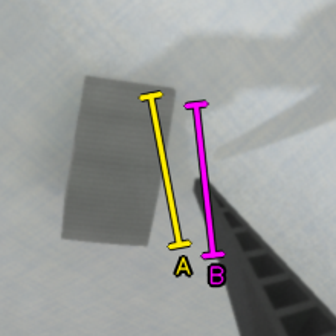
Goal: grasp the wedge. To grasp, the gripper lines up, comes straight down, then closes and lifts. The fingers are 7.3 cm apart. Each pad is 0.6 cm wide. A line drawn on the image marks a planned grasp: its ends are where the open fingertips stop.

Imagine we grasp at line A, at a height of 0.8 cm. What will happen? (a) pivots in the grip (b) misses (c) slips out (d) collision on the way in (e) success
c
